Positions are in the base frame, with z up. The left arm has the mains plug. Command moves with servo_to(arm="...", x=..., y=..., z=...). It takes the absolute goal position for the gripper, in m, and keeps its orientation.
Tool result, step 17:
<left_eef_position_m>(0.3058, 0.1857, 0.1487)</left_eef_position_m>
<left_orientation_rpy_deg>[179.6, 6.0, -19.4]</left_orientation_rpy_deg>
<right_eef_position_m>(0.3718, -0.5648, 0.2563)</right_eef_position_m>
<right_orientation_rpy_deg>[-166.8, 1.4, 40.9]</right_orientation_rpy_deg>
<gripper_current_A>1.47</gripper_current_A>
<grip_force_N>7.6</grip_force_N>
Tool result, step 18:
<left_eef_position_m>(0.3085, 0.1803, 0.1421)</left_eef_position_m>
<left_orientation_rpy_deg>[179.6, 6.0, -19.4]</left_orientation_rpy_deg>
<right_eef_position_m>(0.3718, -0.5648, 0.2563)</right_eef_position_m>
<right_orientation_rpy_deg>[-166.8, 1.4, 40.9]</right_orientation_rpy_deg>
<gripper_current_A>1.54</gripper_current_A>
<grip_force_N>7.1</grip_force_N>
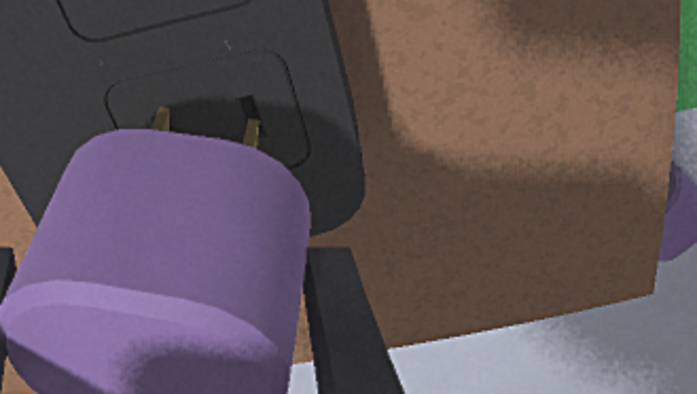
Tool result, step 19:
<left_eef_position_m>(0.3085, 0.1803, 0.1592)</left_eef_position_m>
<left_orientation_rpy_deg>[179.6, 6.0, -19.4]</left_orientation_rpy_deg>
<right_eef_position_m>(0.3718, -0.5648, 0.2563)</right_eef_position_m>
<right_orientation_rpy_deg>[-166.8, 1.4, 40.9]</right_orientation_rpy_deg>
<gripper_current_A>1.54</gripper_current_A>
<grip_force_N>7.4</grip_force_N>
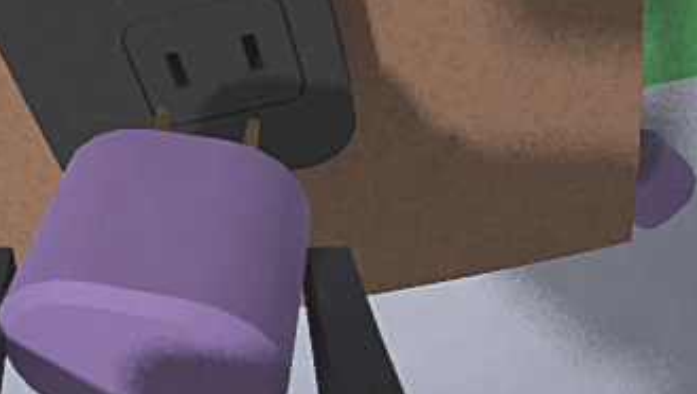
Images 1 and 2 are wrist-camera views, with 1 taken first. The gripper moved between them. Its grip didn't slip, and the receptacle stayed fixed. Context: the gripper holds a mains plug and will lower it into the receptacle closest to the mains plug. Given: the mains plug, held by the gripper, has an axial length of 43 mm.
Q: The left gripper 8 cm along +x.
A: servo_to(arm="left", x=0.3885, y=0.1803, z=0.1592)
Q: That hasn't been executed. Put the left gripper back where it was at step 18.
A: servo_to(arm="left", x=0.3085, y=0.1803, z=0.1421)
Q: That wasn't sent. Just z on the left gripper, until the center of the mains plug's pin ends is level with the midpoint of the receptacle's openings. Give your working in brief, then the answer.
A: Now at (0.3085, 0.1803, 0.1592)
Move by (0.0000, 0.0000, -0.0181)
x: 0.3085 + 0.0000 = 0.3085
y: 0.1803 + 0.0000 = 0.1803
z: 0.1592 - 0.0181 = 0.1411
=> servo_to(arm="left", x=0.3085, y=0.1803, z=0.1411)
